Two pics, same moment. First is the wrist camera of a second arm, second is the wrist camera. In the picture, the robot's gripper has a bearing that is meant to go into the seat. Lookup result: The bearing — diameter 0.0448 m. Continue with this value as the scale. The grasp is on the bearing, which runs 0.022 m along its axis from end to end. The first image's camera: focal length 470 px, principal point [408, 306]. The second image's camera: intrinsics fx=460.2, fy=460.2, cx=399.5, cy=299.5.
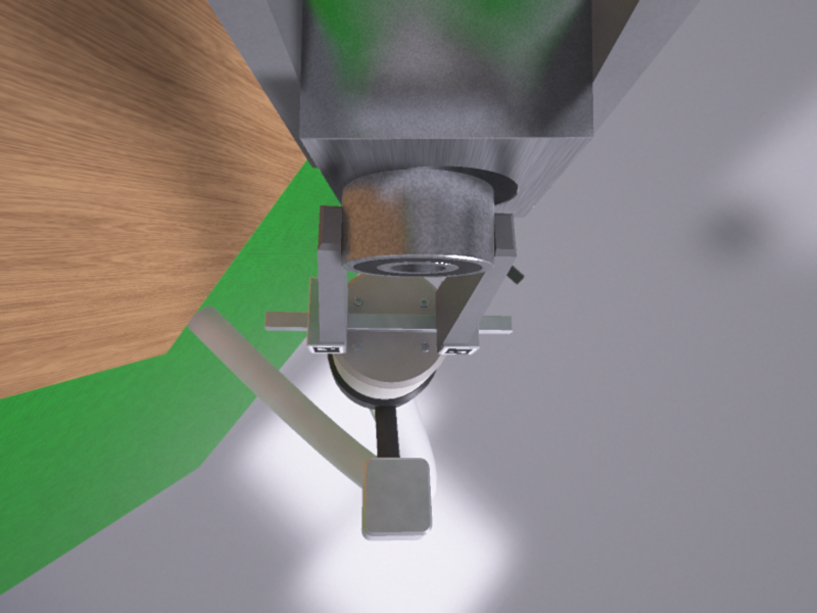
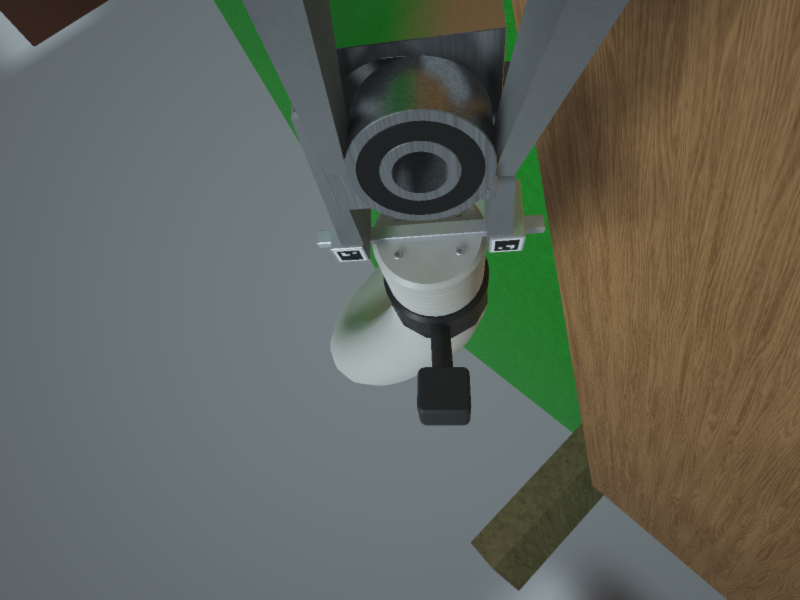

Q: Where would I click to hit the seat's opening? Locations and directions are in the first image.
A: [439, 194]
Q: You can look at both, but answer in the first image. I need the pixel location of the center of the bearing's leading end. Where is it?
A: [417, 195]
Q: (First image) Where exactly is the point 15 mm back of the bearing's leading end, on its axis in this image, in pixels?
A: [417, 245]
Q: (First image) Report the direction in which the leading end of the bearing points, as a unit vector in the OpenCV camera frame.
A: [0.01, -1.00, 0.06]
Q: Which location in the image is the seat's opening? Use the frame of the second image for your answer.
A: [400, 124]
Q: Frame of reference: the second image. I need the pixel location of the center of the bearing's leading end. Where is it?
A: [420, 122]
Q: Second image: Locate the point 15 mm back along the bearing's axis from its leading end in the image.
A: [420, 156]
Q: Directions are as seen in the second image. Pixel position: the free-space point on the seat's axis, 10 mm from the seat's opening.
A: [400, 146]
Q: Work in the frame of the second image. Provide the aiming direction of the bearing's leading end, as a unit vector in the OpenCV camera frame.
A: [0.02, -0.88, 0.48]
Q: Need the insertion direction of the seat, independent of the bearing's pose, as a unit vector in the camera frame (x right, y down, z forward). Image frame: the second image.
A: [0.02, -0.88, 0.48]
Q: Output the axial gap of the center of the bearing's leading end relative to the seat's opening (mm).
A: 0.2
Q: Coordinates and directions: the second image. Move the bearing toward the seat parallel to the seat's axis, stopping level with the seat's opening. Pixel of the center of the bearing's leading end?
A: [420, 121]
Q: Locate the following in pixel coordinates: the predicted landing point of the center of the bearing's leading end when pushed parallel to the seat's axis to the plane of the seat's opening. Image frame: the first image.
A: [417, 194]
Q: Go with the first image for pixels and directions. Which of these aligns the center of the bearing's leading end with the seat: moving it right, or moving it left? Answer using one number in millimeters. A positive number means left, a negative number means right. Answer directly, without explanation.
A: -6.3
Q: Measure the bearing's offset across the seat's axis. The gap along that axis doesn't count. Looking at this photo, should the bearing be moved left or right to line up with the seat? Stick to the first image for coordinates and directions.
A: It should be moved right.
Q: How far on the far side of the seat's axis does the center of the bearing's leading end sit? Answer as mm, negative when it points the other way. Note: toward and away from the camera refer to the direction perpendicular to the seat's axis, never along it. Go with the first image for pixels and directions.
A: 0.4
